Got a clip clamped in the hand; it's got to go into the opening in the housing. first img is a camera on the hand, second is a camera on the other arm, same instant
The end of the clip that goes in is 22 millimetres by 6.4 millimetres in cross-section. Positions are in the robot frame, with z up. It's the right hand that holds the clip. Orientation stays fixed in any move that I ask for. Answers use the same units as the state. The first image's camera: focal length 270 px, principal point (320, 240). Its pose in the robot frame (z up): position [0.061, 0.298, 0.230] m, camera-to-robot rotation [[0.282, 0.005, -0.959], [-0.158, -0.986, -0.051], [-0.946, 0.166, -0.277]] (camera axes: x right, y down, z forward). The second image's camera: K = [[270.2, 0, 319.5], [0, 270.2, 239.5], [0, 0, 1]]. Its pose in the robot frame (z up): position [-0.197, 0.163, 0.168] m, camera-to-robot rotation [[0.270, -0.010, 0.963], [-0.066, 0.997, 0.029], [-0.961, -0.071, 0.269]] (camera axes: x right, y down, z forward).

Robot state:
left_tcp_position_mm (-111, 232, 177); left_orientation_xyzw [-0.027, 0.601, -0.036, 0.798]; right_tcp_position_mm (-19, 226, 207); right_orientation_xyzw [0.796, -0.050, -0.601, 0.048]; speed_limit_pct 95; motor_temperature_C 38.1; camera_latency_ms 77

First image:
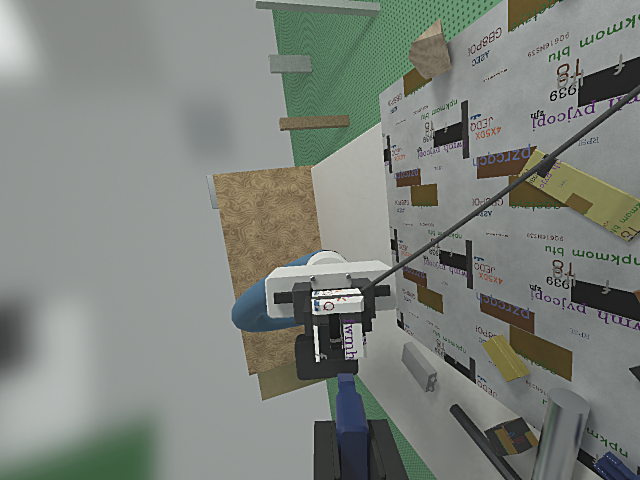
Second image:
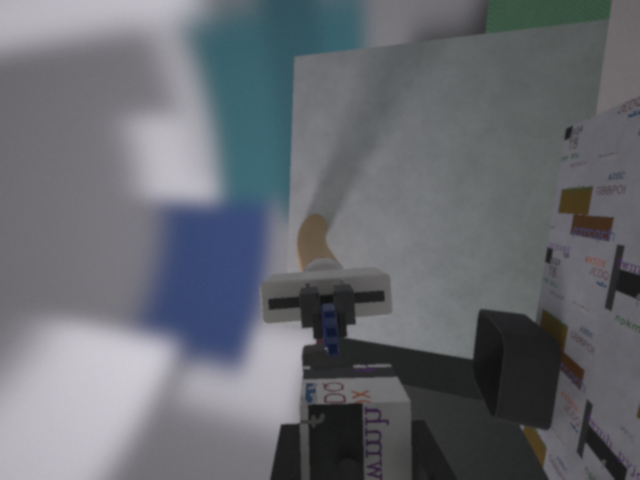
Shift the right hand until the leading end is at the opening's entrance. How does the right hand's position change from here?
(-53, 6, -16)
